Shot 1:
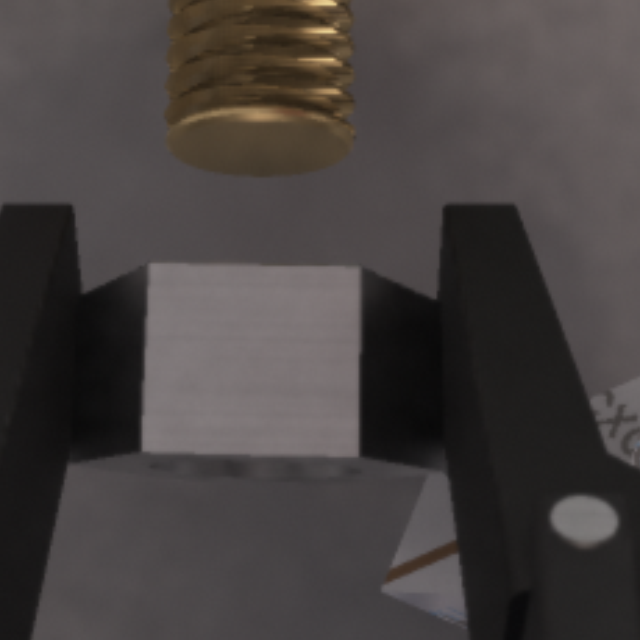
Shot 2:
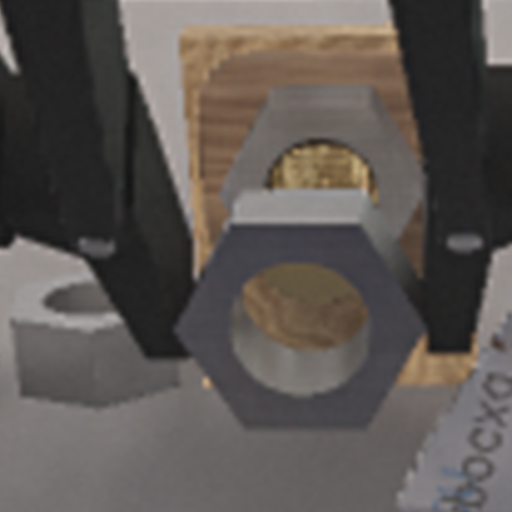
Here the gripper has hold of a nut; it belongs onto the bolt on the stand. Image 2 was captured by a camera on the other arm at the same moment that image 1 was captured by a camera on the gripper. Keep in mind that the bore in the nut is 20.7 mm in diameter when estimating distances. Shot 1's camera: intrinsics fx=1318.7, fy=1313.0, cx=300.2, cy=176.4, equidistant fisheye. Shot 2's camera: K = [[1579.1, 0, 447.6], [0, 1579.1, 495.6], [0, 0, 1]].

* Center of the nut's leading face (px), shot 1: (259, 300)
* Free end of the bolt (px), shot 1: (259, 150)
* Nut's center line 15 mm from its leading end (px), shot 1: (256, 449)
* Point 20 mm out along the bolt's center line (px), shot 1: (257, 344)
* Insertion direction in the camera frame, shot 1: [0.00, -0.95, 0.30]
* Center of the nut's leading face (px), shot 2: (308, 289)
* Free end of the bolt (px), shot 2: (312, 250)
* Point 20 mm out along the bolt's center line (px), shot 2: (305, 292)
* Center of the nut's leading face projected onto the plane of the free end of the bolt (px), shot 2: (313, 257)
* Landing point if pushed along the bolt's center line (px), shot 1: (261, 154)
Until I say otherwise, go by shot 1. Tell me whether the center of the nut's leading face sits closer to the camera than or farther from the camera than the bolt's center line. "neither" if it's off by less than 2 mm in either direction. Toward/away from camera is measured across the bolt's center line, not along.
neither
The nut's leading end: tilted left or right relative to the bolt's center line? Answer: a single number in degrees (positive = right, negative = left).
1
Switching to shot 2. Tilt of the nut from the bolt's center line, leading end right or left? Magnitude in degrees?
Right, 1°
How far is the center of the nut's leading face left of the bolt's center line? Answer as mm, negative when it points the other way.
-0.4
